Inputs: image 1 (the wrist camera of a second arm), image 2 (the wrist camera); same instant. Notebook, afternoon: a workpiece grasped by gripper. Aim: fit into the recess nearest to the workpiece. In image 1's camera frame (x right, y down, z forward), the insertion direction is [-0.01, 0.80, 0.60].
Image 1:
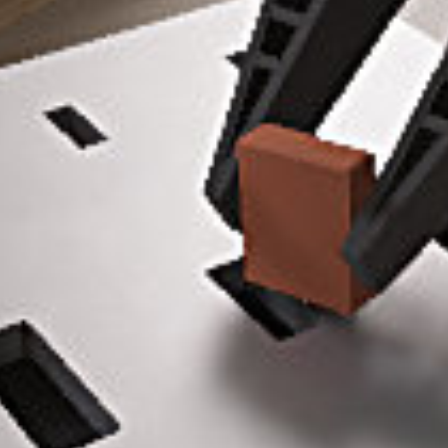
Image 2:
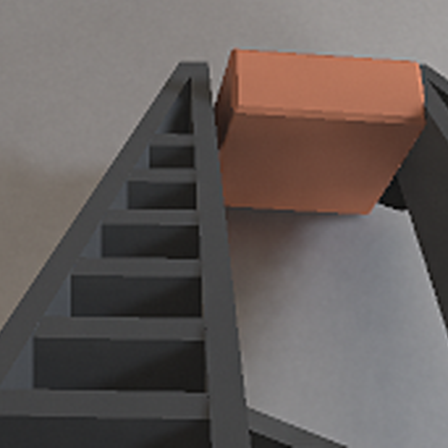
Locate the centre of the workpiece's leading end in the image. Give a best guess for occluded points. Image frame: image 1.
(311, 289)
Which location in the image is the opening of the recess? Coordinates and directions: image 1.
(262, 296)
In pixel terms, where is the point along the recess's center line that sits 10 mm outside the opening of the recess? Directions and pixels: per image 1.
(262, 235)
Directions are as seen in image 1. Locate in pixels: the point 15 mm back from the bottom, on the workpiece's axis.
(307, 189)
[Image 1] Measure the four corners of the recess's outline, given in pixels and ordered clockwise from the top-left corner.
(201, 271), (247, 253), (325, 322), (277, 342)
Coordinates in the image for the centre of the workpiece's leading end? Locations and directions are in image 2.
(283, 181)
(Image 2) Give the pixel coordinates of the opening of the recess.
(329, 154)
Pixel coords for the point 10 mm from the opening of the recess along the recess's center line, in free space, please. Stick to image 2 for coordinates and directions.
(340, 105)
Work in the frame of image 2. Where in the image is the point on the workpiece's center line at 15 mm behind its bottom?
(314, 116)
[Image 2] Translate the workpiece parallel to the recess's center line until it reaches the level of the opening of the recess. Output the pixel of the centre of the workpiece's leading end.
(283, 187)
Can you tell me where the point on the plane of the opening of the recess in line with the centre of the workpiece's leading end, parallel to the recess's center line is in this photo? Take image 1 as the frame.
(310, 296)
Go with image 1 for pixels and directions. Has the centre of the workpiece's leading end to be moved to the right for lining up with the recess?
no
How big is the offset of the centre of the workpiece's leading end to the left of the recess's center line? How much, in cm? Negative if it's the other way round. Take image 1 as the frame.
-0.66
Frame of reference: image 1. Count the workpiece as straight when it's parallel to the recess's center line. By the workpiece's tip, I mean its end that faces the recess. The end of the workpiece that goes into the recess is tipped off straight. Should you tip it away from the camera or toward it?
away
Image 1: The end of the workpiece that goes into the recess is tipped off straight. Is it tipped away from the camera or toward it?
toward
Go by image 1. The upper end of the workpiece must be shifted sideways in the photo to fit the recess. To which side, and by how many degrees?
Right, 3°
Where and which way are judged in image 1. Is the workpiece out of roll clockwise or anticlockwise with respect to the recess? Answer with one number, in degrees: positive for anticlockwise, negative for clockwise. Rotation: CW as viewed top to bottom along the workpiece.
+20
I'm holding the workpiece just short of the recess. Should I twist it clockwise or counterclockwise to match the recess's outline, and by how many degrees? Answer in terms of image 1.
Clockwise, 20 degrees.
